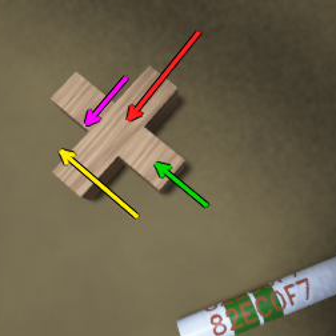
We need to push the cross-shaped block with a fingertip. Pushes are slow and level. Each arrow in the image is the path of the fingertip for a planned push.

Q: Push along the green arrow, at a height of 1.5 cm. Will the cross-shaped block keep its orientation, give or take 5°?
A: Yes
